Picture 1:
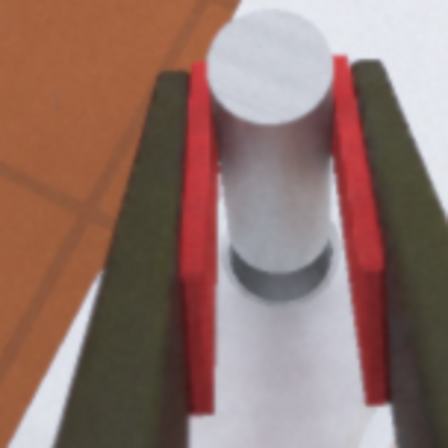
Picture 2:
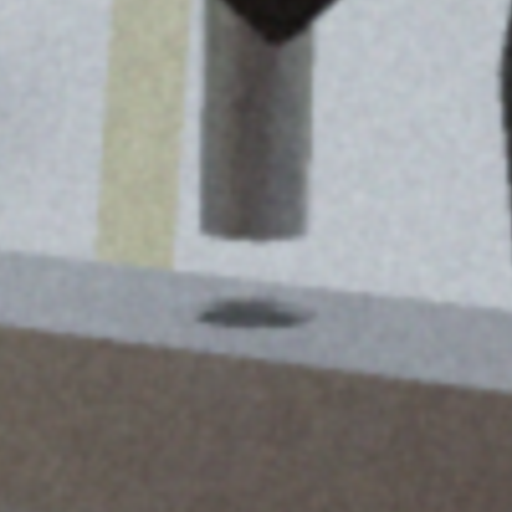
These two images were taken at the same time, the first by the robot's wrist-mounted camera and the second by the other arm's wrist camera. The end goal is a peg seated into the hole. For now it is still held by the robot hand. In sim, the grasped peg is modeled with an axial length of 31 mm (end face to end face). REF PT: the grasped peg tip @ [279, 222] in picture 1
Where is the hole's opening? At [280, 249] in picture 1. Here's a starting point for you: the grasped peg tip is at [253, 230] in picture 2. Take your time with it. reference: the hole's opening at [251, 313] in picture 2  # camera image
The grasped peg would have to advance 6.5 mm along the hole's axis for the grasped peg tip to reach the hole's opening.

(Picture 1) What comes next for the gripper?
It's lined up and straight, so push it straight in.

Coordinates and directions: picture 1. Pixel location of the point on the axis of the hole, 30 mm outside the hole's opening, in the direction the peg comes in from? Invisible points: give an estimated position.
[275, 109]

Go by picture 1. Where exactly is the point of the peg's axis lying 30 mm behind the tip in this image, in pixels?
[270, 71]

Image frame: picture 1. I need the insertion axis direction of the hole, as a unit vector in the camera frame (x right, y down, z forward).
[0.02, 0.48, 0.88]

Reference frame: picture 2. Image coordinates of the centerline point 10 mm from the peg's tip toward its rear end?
[256, 101]

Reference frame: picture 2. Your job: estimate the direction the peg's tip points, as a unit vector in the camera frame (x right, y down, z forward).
[-0.02, 0.99, 0.17]

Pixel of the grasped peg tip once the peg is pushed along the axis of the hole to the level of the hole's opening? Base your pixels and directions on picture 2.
[251, 313]

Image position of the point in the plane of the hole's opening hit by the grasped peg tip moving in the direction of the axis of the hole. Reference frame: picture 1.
[280, 249]

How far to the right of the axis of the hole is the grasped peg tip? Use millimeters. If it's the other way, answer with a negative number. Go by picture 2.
0.0
